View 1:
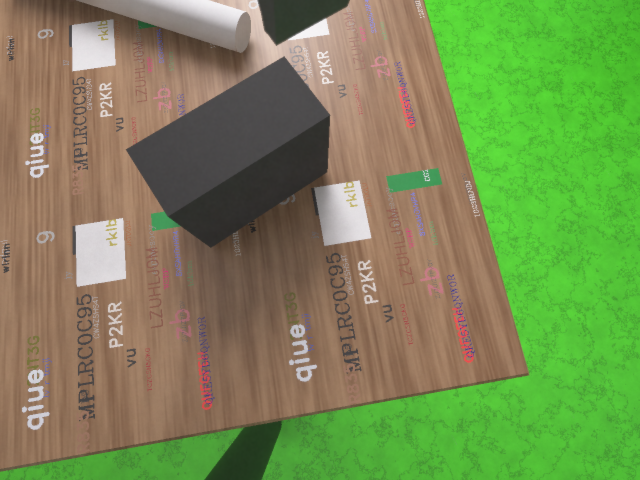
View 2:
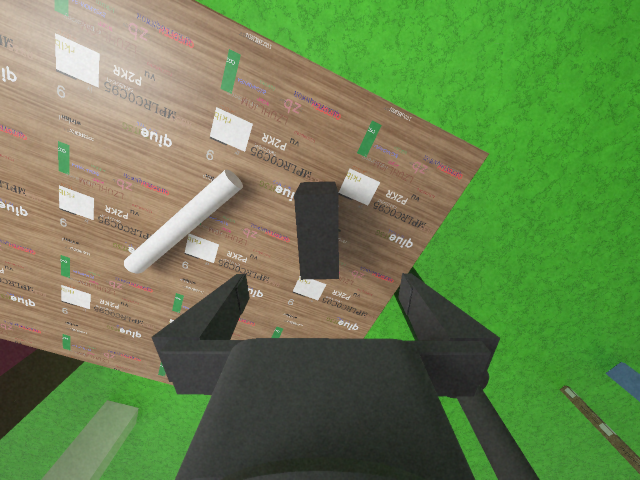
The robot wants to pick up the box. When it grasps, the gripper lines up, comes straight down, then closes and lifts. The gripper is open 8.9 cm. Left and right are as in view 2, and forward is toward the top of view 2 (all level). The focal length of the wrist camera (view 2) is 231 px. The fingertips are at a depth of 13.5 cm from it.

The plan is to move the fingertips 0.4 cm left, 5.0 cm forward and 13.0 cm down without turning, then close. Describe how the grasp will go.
The fingers miss it, and close on air.

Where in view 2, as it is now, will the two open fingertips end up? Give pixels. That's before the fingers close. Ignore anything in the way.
(275, 170) and (363, 170)

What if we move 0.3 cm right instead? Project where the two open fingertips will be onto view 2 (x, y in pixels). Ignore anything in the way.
(253, 285) and (405, 285)

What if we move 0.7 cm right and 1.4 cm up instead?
(253, 300) and (421, 300)

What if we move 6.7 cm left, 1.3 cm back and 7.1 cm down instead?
(199, 251) and (298, 251)

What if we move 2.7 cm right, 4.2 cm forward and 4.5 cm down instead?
(298, 197) and (428, 196)

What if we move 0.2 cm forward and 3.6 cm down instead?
(262, 254) and (384, 254)

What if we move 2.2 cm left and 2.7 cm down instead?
(228, 263) and (356, 263)

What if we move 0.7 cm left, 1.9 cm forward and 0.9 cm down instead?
(236, 249) and (387, 248)

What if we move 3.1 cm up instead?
(227, 324) and (420, 325)
